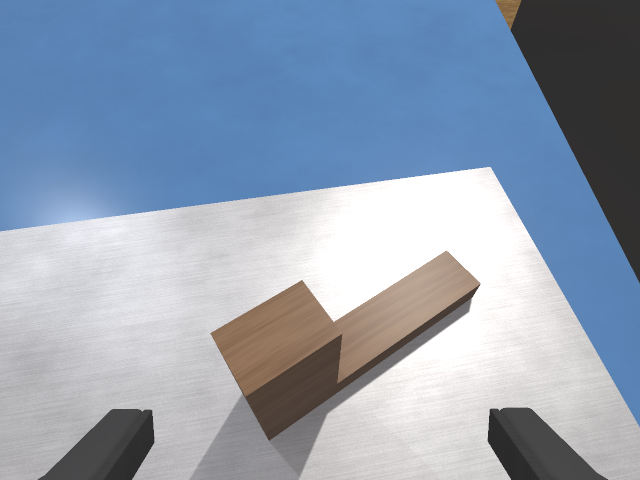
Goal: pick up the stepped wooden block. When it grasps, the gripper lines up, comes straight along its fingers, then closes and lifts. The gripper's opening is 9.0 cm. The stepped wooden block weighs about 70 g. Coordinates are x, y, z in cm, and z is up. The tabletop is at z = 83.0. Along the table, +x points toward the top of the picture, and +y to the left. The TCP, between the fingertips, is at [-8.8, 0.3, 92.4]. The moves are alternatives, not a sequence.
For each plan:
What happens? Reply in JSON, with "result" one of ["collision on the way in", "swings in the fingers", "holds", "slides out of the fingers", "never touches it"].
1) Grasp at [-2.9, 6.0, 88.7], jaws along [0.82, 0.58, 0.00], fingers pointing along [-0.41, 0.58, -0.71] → {"result": "collision on the way in"}
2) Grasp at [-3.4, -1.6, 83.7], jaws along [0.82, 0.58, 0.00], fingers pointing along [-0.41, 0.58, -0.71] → {"result": "holds"}
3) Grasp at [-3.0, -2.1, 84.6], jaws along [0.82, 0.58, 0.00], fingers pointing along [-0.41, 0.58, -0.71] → {"result": "holds"}
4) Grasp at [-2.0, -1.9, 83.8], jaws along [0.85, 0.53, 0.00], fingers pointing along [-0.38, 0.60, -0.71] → {"result": "holds"}
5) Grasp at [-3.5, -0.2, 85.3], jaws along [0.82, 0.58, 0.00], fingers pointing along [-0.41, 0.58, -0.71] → {"result": "never touches it"}
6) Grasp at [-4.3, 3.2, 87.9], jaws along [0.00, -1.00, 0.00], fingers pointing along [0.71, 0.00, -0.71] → {"result": "holds"}
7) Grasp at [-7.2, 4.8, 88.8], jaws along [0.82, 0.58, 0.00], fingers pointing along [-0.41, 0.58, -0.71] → {"result": "holds"}
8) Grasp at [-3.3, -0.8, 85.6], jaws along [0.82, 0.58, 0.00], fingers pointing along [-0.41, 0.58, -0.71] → {"result": "never touches it"}
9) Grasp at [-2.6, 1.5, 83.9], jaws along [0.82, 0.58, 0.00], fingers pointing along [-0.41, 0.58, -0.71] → {"result": "holds"}
